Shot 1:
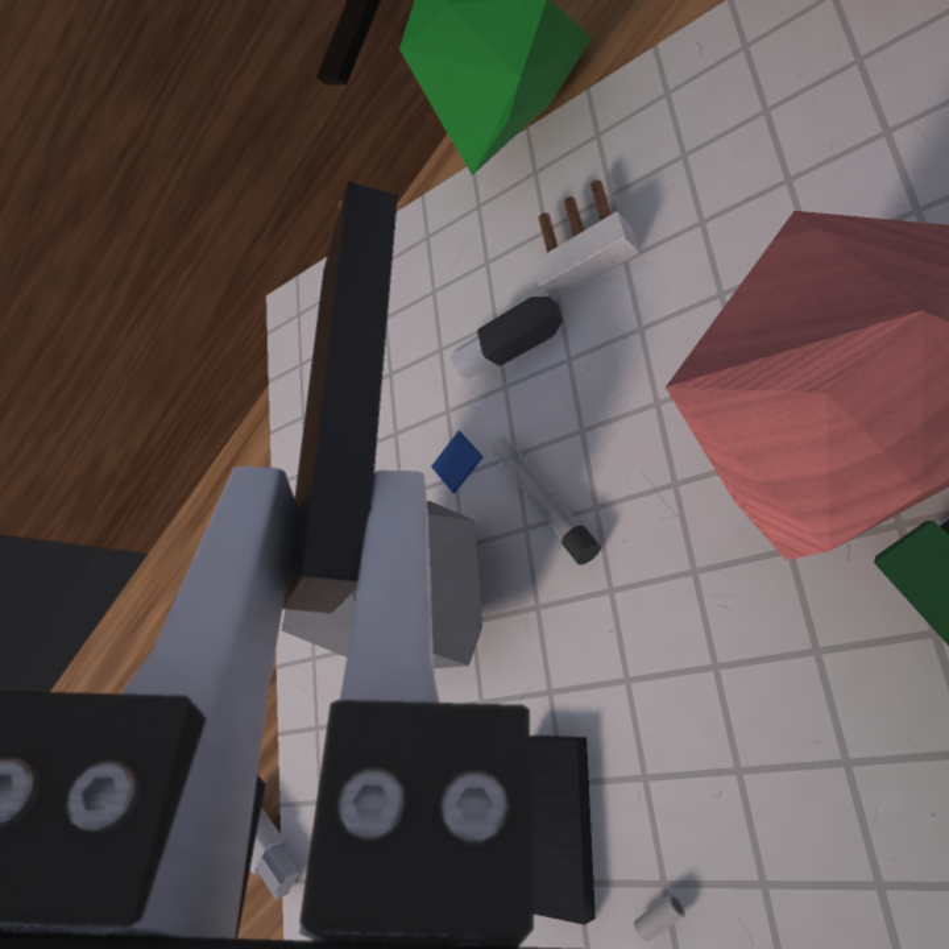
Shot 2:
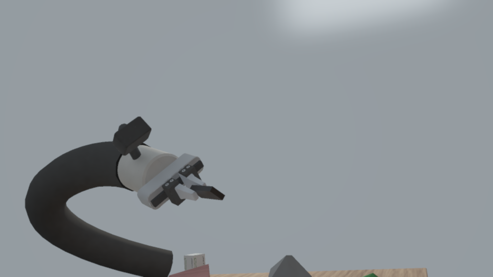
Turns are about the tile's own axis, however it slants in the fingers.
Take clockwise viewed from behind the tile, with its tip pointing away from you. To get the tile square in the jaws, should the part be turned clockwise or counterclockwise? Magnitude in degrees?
Counterclockwise, 20°
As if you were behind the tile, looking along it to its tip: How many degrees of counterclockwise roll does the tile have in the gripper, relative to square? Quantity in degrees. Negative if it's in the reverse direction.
-20
